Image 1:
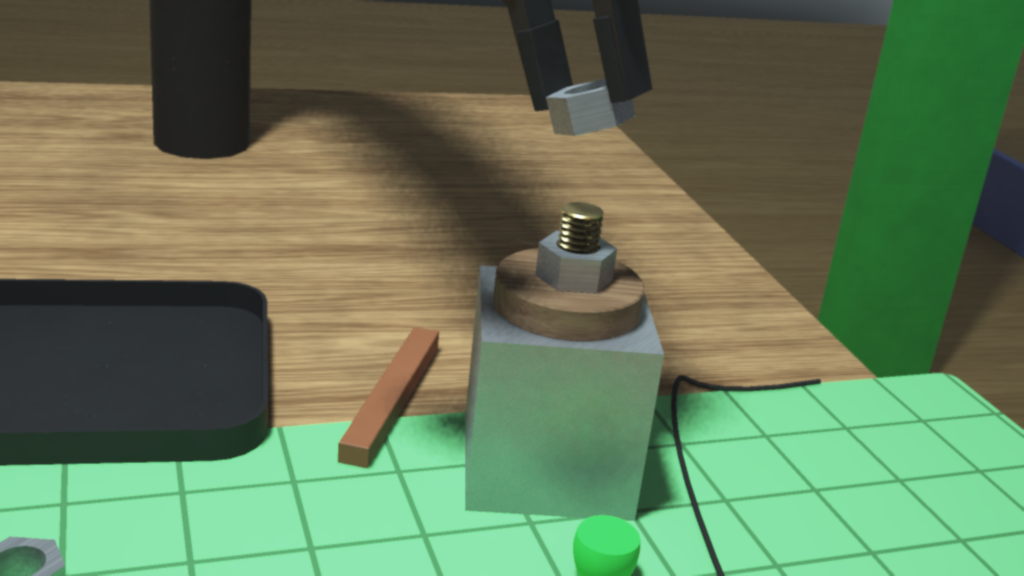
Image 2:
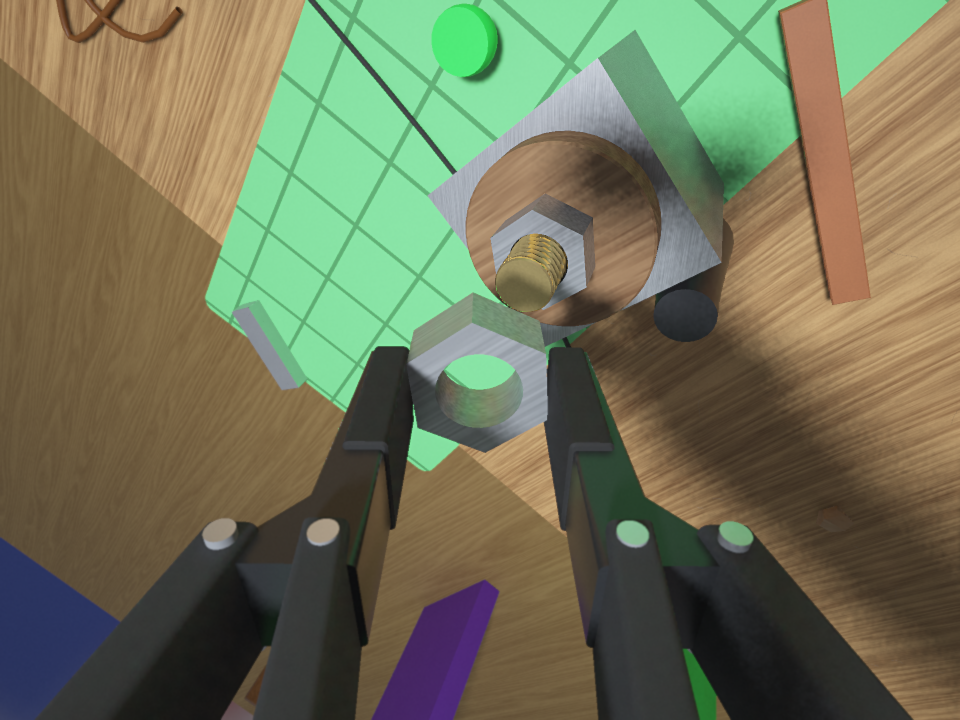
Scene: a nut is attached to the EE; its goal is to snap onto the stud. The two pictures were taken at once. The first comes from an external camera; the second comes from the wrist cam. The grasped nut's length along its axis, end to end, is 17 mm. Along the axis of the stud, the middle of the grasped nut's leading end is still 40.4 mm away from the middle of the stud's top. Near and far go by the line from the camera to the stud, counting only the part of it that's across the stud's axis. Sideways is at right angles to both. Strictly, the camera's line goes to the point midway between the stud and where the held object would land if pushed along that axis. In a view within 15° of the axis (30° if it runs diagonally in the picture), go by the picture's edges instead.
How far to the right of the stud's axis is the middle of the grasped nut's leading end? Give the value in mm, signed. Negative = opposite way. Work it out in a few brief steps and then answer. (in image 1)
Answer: Leading end at (594, 125), stud at (583, 209)
Gap along the axis ≈ 40.4 mm
Pushed straight on, it lands at (583, 209)
Its miss has a component of 0.1 px to the right
Scale that way ≈ 2.17 px/mm
Offset = 0.1 / 2.17 = 0.0 mm
So: 0.0
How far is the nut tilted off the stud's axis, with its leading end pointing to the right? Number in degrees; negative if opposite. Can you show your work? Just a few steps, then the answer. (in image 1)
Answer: Leading end at (594, 125)
10 mm back along its center line: (590, 103)
If it were straight, that would be at (597, 103)
The difference has a component of 7.6 px to the left
At about 2.26 px/mm, that's 7.6 / 2.26 = 3.4 mm
Its back end leans asin(3.4 / 10) = 20° that way, so its leading end points to the right
So: 20
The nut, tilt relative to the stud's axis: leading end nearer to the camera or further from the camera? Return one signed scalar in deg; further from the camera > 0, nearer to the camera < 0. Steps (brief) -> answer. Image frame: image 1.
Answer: If it were straight, the nut would be seen about 73° from end-on
It's seen about 80° from end-on
Its back end leans 80 - 73 = 7° further from the camera, so its leading end points nearer to the camera
So: -7
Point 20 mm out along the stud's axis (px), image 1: (588, 168)
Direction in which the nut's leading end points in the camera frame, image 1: [0.23, 0.93, 0.29]
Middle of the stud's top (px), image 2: (523, 286)
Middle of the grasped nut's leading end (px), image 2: (479, 356)
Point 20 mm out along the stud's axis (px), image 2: (503, 317)
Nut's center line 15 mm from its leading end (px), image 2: (479, 387)
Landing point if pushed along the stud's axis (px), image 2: (523, 286)
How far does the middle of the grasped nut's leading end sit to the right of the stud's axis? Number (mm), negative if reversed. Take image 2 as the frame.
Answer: 0.1
